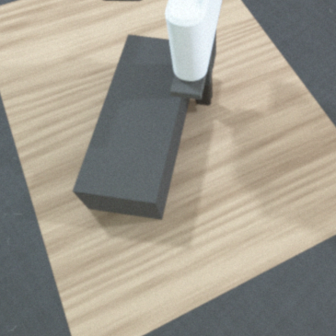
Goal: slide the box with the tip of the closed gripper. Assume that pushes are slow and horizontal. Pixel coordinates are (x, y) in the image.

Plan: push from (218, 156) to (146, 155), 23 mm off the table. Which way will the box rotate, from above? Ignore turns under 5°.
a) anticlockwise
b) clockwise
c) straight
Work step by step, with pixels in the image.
In the image, it goes mostly left.
The center of mass is at (144, 121).
The push's line passes below the center of mass.
Pushing left, below the center of mass, turns it clockwise.
Answer: b
